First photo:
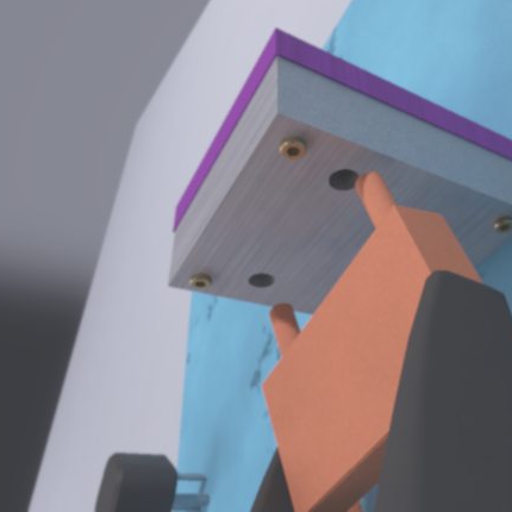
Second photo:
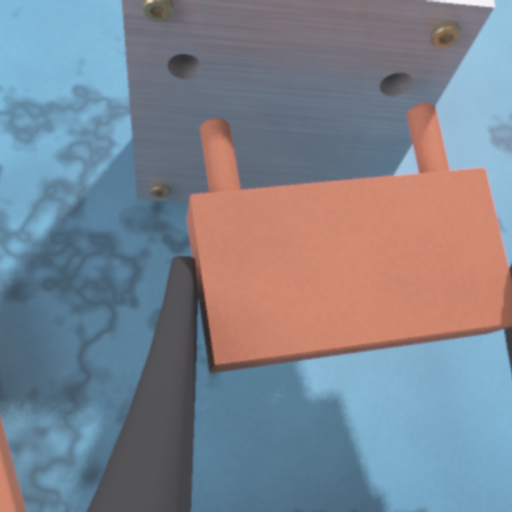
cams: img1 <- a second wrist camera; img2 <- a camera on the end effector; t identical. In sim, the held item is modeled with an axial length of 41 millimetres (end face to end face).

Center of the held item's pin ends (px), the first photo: x=320, y=249
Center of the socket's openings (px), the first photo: x=299, y=235
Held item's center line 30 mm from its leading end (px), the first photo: x=373, y=381
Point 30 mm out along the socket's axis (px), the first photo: x=304, y=370
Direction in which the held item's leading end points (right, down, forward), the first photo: [-0.38, -0.71, 0.60]
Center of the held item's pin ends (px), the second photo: x=320, y=115
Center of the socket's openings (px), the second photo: x=292, y=76
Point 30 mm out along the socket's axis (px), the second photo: x=298, y=227
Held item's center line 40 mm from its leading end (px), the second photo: x=362, y=341
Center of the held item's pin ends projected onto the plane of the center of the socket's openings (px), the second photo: x=318, y=85
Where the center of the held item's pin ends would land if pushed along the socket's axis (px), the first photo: x=318, y=223
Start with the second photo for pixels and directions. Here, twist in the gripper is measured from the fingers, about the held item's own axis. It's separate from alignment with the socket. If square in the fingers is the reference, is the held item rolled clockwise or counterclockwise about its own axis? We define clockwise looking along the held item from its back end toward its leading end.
Clockwise
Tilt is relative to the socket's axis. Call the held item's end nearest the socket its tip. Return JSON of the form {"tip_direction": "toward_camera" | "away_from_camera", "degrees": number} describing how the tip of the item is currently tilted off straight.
{"tip_direction": "toward_camera", "degrees": 13}
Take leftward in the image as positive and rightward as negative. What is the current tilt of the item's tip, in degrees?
7°
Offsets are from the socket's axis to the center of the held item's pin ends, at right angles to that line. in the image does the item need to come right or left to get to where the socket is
left
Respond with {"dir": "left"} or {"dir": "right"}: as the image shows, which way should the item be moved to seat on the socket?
{"dir": "left"}
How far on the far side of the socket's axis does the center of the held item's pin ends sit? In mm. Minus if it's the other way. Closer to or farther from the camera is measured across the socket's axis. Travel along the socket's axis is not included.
3.0
